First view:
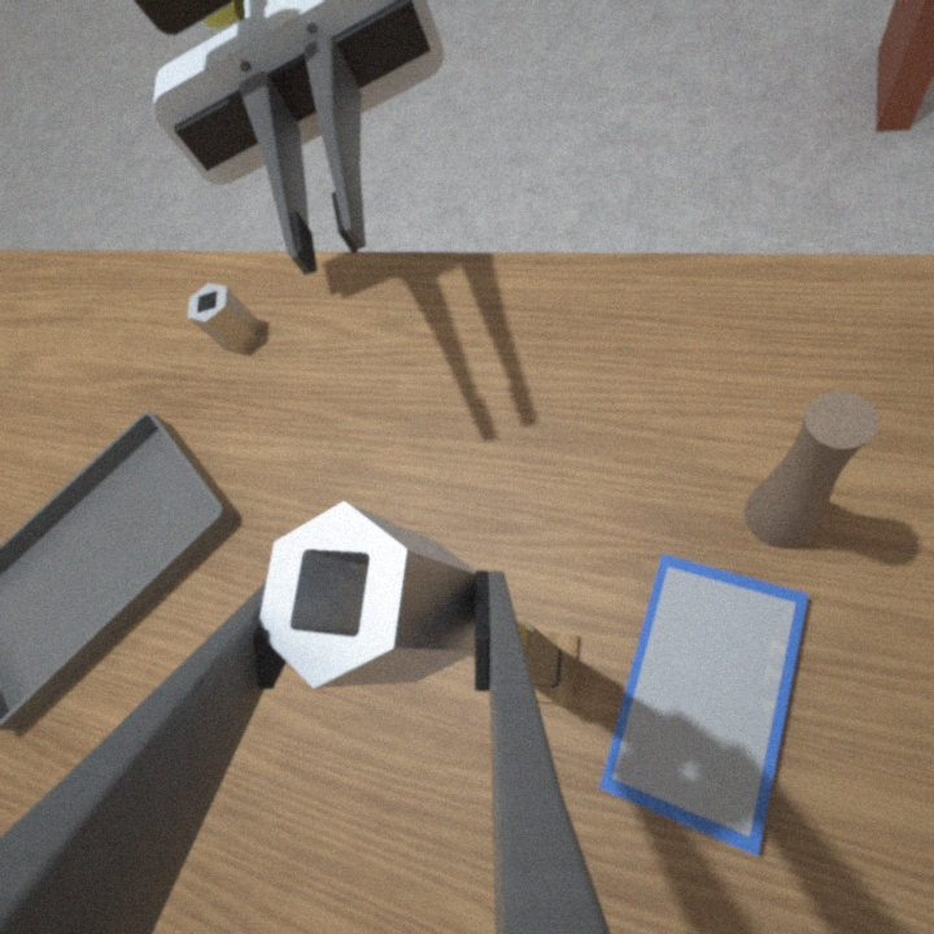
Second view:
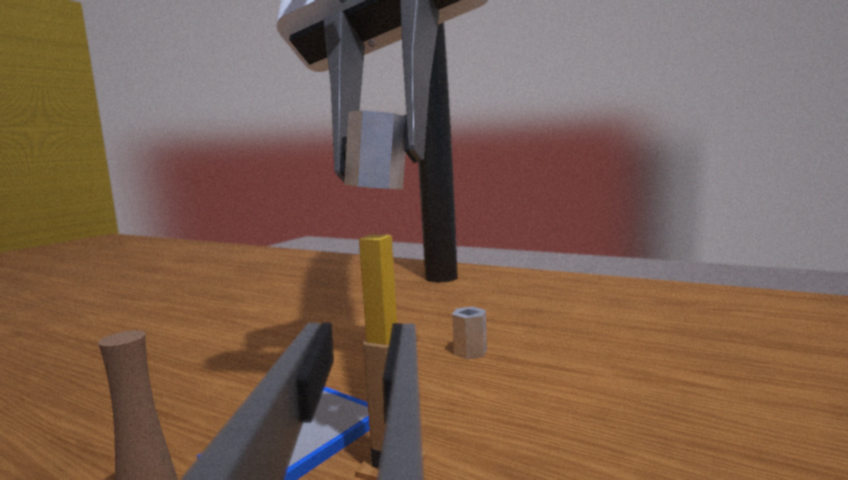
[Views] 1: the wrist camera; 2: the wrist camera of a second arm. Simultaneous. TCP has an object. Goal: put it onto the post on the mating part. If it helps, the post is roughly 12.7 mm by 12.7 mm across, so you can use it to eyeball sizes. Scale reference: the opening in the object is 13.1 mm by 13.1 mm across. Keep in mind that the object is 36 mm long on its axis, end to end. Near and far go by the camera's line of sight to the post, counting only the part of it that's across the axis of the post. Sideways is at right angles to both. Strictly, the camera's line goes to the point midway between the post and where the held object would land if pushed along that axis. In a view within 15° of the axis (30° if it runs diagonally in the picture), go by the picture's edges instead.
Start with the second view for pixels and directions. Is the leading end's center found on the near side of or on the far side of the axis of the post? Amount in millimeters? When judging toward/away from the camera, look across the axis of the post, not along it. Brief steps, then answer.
The second view: leading end at (373, 187), post at (375, 237)
The first view: leading end at (426, 608), post at (461, 619)
Let g be the gap along the axis, d the offset away from the second view's camera, and s the offset to the right in the second view
s ≈ 0.9 mm
In the second view it looks 25.1 mm out along the axis: 0.98 g + 0.17 d = 25.1
In the first view it looks 7.4 mm out along the axis: 0.32 g - 0.76 d + 0.57 s = 7.4
Solving: g = 25.3 mm, d = 1.6 mm
=> 1.6 mm to the far side

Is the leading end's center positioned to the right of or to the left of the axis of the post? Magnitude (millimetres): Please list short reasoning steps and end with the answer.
Leading end at (373, 187), post at (375, 237)
Gap along the axis ≈ 25.2 mm
Pushed straight on, it lands at (377, 236)
Its miss has a component of 1.8 px right
Scale that way ≈ 1.98 px/mm
Offset = 1.8 / 1.98 = 0.9 mm
=> 0.9 mm right

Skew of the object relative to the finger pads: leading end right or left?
Left

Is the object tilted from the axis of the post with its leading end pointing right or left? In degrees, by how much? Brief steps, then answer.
Leading end at (373, 187)
30 mm back along its center line: (377, 126)
If it were straight, that would be at (369, 125)
The difference has a component of 8.2 px right
At about 2.04 px/mm, that's 8.2 / 2.04 = 4.0 mm
Its tail end leans asin(4.0 / 30) = 8° that way, so its leading end points left
=> 8° left

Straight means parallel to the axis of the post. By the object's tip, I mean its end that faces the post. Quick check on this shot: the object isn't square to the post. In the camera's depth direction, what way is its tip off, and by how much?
Toward the camera, 2°

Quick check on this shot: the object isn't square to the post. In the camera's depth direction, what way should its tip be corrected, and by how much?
Away from the camera, 2°
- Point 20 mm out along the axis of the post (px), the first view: (435, 605)
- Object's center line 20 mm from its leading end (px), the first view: (379, 600)
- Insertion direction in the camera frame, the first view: [0.27, 0.38, 0.89]
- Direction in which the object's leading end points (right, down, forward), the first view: [0.37, 0.28, 0.88]
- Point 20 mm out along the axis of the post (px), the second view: (372, 197)
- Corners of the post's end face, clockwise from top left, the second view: (357, 239), (371, 234), (392, 235), (379, 240)
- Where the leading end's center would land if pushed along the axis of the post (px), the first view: (459, 626)
